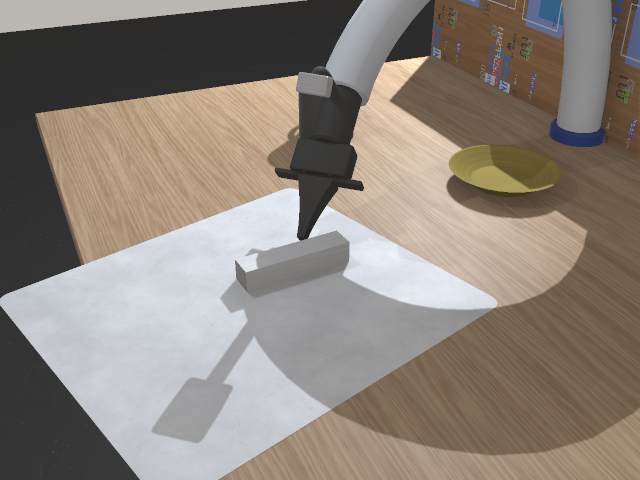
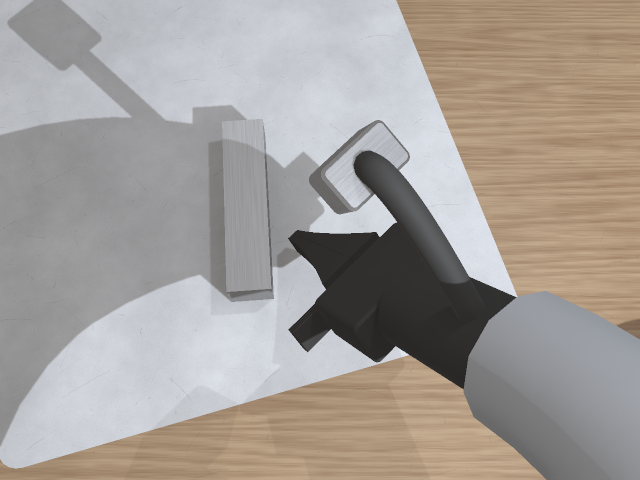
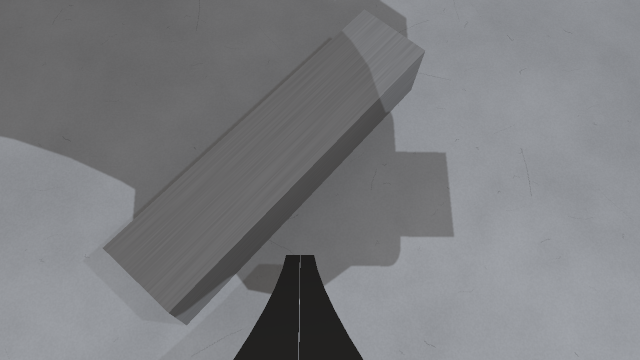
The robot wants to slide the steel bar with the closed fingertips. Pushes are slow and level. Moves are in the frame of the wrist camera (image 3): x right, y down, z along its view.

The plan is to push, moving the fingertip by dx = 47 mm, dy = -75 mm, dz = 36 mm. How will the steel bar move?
It slides along with almost no turn.
